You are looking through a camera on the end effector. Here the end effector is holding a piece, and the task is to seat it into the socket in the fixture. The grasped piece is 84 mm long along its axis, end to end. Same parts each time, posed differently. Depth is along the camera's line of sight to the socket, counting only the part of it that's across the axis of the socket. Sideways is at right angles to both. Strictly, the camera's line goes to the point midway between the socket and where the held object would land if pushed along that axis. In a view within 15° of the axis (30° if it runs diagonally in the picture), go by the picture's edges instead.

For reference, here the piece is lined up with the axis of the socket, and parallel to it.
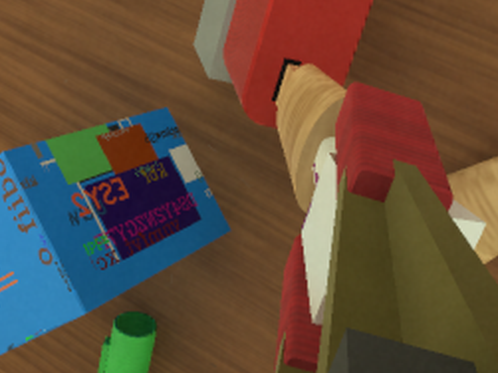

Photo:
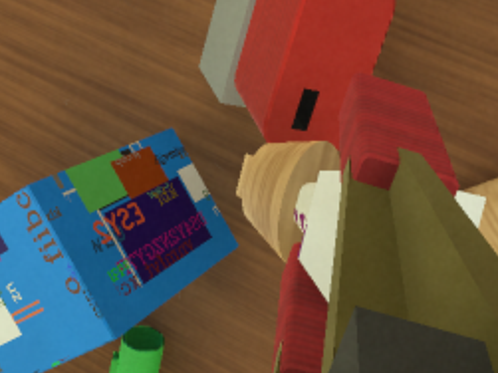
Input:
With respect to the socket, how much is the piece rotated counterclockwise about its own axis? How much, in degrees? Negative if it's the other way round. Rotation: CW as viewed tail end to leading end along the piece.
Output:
-5.0
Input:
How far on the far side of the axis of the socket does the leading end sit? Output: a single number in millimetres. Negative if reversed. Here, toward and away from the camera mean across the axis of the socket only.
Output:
+3.7
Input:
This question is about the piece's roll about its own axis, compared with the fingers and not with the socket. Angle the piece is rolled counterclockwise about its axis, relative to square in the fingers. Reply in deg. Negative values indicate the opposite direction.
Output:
-5.2
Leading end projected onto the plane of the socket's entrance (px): (240, 162)

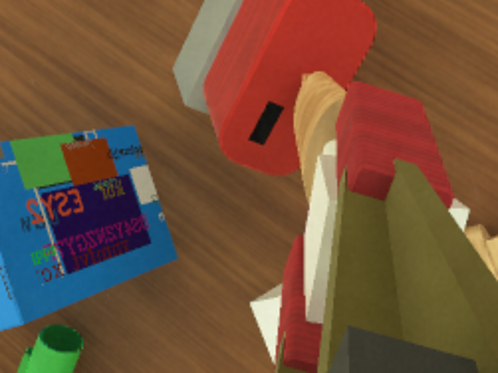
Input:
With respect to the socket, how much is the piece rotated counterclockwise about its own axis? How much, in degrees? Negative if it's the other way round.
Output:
+19.0
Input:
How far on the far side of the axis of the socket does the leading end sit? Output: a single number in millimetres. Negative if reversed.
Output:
-2.2
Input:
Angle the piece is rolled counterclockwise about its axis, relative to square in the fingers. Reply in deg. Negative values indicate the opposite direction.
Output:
+8.3
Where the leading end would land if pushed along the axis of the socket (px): (306, 93)

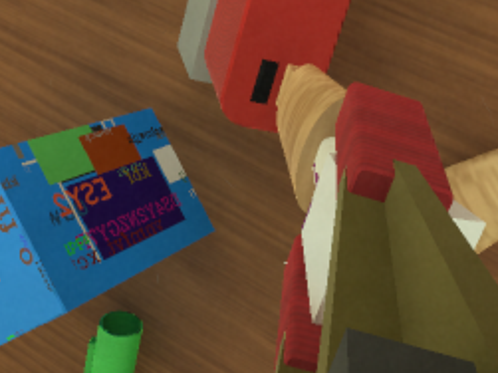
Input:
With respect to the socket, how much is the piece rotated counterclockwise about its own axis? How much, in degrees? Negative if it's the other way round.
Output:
0.0
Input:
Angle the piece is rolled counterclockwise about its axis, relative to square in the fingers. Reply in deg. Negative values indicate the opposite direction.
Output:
0.0
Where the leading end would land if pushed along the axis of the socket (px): (284, 77)

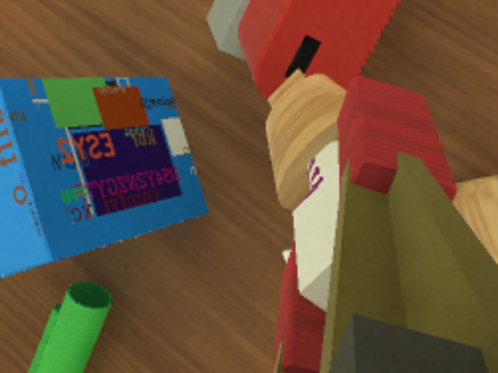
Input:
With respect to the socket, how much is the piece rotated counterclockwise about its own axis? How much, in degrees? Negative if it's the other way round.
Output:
-18.0
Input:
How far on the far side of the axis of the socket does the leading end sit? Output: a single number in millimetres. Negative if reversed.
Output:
+5.1
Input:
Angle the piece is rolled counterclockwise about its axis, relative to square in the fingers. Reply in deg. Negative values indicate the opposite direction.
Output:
-28.5
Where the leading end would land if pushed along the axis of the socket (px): (287, 87)

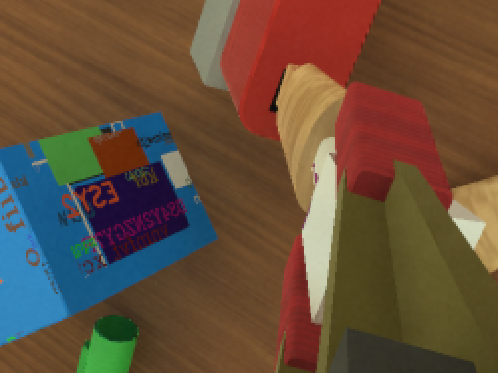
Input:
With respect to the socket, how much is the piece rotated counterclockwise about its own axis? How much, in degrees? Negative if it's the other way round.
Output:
+3.1
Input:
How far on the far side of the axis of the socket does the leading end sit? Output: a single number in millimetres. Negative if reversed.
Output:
-2.1
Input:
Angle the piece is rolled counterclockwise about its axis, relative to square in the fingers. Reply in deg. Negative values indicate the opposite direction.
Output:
0.0
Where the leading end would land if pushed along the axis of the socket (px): (287, 82)

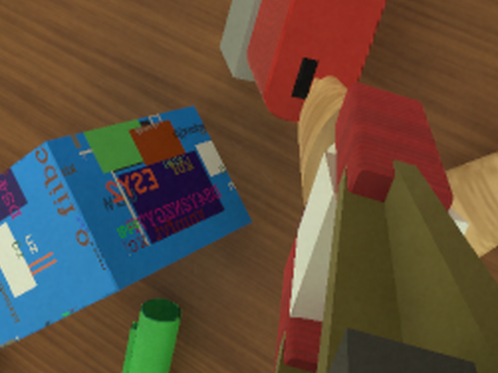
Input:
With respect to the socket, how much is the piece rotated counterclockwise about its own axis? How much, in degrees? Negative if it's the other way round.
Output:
0.0
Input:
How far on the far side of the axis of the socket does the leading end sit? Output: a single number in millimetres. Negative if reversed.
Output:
-1.7
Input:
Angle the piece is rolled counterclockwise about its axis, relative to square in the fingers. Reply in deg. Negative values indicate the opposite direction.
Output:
+0.1
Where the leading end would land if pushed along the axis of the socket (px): (300, 74)

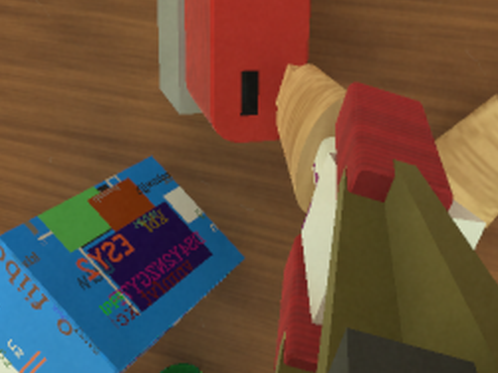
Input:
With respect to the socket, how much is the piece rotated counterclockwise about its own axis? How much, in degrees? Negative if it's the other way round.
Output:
-13.2
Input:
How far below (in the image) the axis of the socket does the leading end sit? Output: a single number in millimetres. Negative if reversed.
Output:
-2.8
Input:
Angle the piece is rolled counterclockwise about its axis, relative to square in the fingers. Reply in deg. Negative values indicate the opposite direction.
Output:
0.0
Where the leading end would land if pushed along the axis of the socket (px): (282, 79)
